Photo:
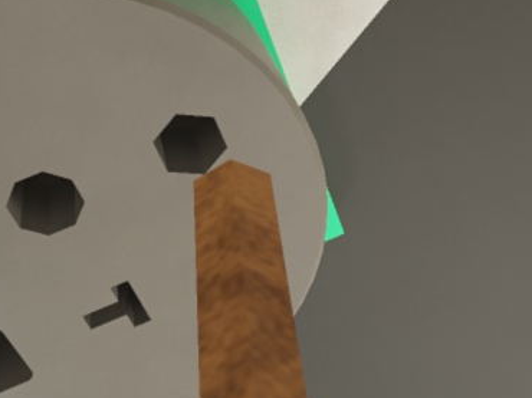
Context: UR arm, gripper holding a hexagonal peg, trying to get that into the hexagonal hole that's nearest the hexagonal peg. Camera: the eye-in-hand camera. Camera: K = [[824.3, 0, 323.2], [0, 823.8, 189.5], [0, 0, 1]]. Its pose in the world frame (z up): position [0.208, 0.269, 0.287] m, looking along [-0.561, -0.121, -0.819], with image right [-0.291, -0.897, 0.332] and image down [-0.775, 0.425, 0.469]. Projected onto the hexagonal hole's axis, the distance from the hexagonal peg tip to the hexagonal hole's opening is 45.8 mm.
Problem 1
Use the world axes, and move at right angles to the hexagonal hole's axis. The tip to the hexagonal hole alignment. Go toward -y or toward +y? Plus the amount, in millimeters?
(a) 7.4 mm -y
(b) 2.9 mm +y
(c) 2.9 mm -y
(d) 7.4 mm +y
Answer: d
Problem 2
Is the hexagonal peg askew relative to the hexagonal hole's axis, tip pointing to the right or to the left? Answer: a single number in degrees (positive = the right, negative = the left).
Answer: +7
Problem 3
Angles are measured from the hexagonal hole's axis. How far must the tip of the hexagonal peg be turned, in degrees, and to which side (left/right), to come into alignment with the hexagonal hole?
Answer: 7 degrees, left
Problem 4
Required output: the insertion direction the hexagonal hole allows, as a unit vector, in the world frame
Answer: [0.00, -0.08, -1.00]
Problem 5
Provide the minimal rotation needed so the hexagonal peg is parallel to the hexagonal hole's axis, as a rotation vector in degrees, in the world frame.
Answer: [8, 2, 0]
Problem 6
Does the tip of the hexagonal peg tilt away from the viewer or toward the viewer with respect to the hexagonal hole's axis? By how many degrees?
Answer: 3° toward
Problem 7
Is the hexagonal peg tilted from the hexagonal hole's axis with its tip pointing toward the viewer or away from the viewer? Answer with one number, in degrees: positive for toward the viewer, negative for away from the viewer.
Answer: +3
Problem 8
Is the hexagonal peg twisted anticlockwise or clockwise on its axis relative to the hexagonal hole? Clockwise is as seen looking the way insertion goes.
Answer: clockwise
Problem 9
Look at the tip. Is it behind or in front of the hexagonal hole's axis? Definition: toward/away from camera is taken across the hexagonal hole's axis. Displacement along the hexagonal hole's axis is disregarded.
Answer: in front
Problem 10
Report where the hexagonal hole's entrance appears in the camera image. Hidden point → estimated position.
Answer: (190, 144)
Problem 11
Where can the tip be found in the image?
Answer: (233, 195)
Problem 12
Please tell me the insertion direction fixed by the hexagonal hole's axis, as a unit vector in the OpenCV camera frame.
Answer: [-0.26, -0.50, 0.83]
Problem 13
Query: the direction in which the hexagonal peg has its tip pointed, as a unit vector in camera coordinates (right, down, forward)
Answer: [-0.14, -0.58, 0.80]
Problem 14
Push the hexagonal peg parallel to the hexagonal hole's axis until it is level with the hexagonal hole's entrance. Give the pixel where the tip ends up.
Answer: (203, 103)
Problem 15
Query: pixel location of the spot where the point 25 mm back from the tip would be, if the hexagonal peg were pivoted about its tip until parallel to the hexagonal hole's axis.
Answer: (256, 264)
